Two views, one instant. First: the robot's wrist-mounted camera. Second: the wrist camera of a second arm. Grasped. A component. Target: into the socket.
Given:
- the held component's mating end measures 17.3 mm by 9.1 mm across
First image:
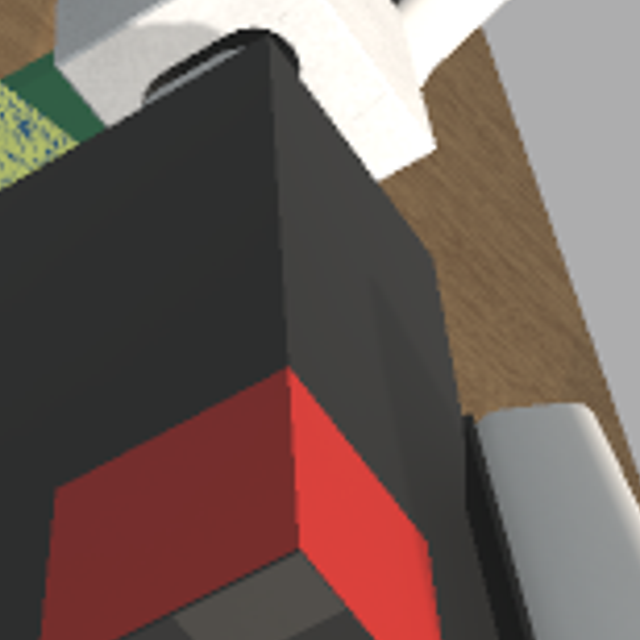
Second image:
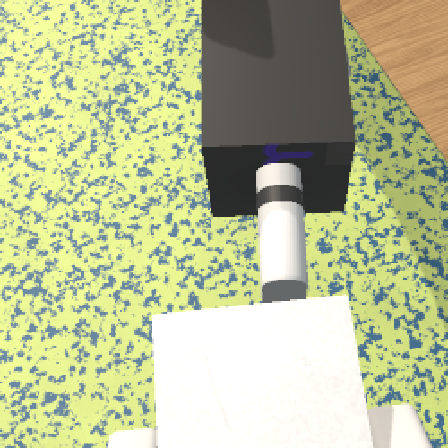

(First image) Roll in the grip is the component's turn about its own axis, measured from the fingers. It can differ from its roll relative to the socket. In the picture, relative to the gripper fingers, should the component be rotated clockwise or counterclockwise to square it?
It should be rotated clockwise.
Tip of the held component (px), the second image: (284,294)
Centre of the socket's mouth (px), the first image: (221,87)
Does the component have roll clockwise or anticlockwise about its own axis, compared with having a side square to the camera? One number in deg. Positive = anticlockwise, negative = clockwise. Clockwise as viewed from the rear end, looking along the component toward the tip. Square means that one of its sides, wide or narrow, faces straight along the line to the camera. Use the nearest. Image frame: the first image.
33.4
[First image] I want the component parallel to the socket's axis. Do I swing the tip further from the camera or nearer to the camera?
Nearer
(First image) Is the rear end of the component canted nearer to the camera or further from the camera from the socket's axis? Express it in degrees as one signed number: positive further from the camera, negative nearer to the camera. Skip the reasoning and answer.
-3.1
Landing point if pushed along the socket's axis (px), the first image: (208,70)
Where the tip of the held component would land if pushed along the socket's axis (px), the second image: (288,325)
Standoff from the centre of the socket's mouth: 6.2 mm
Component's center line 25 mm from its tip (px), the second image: (278,178)
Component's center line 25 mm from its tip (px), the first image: (211,232)
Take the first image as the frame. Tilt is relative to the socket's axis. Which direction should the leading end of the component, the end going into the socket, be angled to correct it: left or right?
left
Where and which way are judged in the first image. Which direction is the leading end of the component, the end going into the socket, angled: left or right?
right
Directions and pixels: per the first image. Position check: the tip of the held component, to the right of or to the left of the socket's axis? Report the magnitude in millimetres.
1.2 mm left
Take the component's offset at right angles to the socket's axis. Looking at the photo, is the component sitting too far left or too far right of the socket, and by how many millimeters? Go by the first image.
Too far left, 1.2 mm
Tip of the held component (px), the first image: (211,100)
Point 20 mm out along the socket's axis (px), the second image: (262,230)
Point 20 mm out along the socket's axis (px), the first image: (231,193)
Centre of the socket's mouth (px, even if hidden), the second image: (274,327)
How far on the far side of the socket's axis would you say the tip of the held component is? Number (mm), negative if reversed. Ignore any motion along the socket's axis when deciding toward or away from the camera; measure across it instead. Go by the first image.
-2.5
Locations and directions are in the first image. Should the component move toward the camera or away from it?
away
